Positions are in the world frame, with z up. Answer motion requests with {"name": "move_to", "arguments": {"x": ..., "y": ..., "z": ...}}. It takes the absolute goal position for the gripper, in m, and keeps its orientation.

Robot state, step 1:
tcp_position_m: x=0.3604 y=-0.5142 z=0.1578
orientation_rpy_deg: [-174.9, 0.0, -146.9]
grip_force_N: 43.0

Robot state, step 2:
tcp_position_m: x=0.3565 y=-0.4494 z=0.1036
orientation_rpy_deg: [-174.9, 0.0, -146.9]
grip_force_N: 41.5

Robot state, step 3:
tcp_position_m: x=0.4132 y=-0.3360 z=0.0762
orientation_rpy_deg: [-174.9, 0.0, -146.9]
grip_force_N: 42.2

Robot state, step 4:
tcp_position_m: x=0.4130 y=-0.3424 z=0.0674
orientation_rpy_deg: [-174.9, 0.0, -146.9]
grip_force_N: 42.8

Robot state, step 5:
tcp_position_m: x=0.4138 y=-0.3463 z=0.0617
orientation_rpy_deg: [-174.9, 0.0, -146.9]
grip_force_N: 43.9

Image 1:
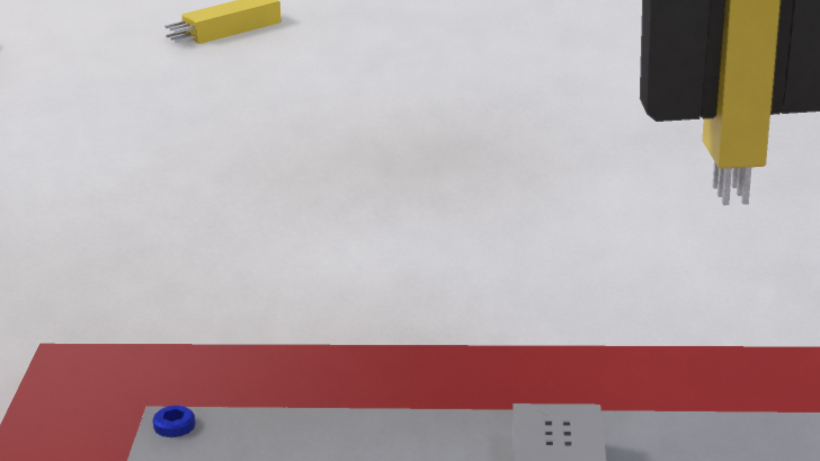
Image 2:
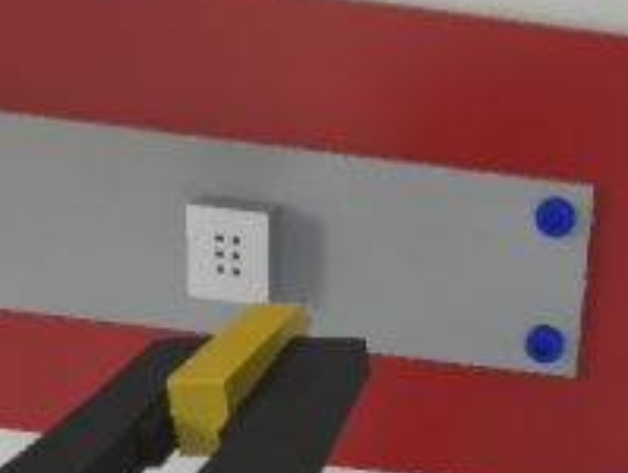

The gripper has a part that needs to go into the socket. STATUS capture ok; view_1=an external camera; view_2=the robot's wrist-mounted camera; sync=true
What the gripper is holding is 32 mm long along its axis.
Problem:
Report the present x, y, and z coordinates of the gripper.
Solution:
x=0.4138 y=-0.3463 z=0.0617
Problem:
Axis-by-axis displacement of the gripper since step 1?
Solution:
x=0.0534 y=0.1679 z=-0.0961
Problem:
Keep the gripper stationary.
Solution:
{"name": "move_to", "arguments": {"x": 0.4138, "y": -0.3463, "z": 0.0617}}
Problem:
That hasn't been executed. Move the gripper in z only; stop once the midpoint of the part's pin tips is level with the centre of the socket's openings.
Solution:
{"name": "move_to", "arguments": {"x": 0.4138, "y": -0.3463, "z": 0.0270}}
